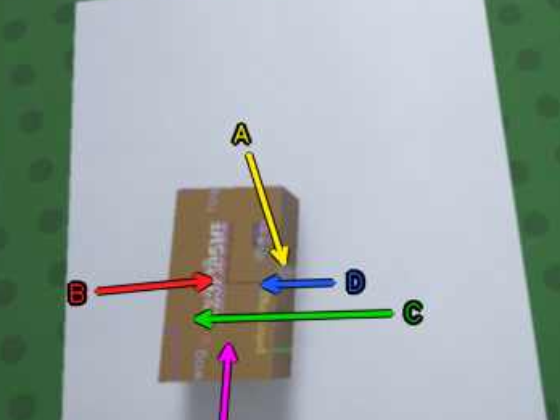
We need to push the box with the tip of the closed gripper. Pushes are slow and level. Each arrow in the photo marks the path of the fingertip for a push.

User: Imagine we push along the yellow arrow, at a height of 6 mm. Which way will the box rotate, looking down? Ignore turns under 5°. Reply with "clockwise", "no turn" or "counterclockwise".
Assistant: clockwise

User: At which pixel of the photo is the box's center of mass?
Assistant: (234, 283)

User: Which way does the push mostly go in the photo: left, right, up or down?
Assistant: down
